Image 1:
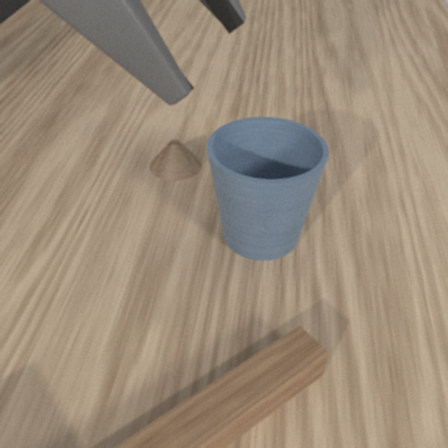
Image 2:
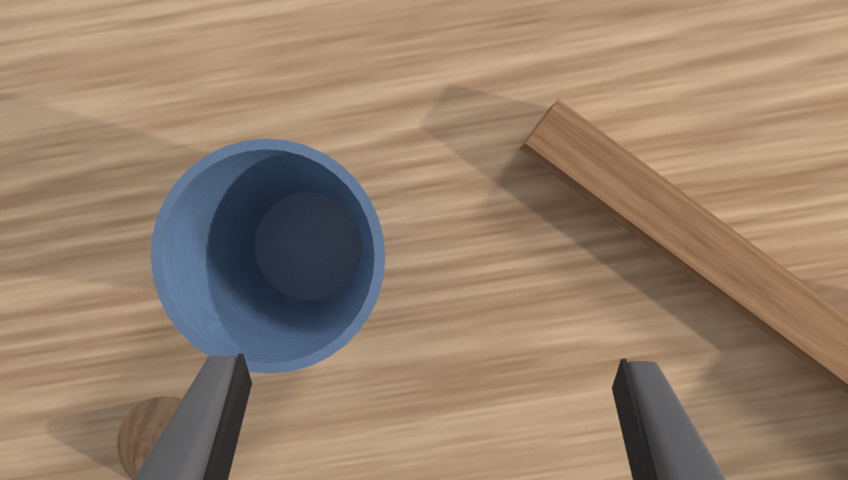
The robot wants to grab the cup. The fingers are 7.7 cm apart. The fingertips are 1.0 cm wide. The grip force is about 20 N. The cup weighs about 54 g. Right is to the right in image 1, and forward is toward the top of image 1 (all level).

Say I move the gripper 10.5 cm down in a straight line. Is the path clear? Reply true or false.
false
